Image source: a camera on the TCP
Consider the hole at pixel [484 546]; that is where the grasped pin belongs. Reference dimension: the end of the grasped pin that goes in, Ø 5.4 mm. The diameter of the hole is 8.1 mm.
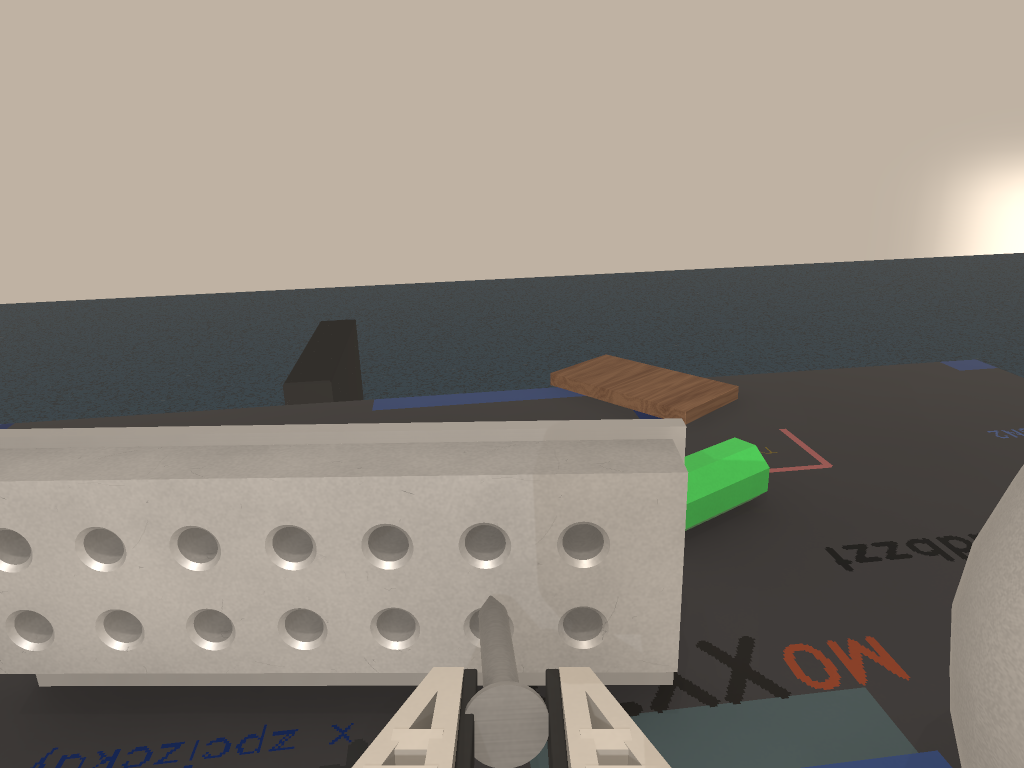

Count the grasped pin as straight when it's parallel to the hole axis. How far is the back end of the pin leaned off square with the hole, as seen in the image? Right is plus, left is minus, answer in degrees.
5°

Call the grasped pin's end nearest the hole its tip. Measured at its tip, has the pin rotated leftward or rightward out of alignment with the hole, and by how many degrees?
Leftward, 5°

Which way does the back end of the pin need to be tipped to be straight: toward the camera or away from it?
The back end needs to be tipped away from the camera.

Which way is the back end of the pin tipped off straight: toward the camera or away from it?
The back end is tipped toward the camera.

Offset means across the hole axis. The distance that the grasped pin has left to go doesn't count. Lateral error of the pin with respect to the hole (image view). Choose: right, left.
Right

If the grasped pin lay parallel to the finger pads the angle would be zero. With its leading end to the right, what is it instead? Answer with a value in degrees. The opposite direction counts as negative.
-4

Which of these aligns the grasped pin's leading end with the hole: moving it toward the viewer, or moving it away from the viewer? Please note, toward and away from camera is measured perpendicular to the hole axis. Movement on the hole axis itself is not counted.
toward

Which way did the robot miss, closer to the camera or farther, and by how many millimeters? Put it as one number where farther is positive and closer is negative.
+9.5 mm
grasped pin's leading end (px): (490, 597)
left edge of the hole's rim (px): (464, 543)
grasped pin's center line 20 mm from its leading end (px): (496, 646)
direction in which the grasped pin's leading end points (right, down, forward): [-0.08, -0.10, 0.99]
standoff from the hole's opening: 3.0 mm
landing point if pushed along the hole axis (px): (491, 588)
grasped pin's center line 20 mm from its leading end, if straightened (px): (483, 669)
